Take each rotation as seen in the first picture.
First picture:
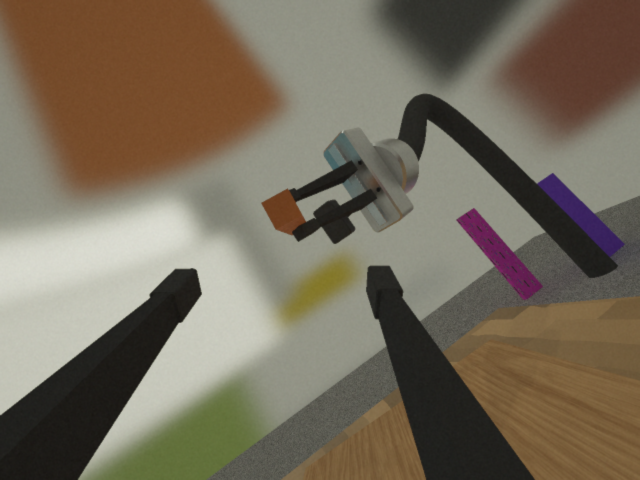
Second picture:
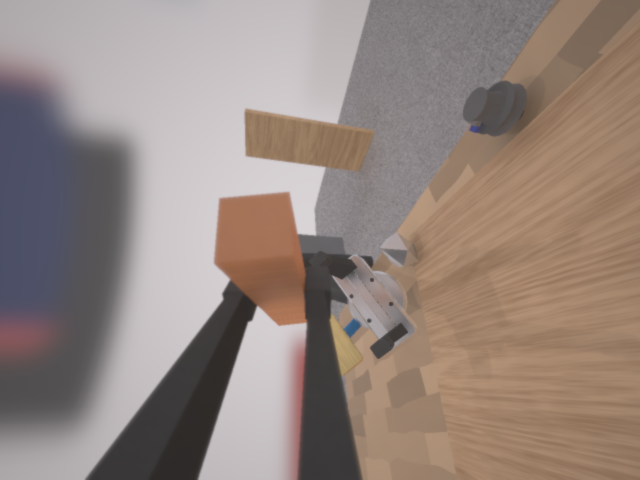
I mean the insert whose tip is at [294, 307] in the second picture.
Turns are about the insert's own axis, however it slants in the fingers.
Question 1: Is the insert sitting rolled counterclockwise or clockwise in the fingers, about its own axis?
Clockwise
